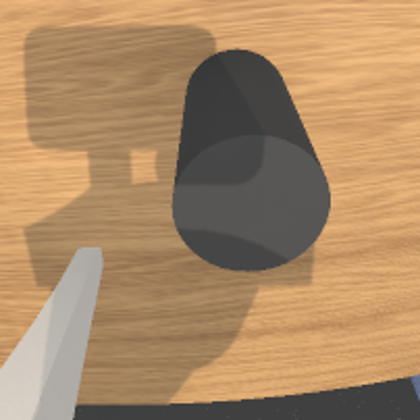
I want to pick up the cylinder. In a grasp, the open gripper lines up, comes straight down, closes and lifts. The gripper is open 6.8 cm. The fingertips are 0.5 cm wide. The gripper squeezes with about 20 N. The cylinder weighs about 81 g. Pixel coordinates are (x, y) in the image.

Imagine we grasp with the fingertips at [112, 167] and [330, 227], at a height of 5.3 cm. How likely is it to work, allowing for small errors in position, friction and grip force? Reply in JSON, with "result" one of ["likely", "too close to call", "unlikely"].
{"result": "too close to call"}
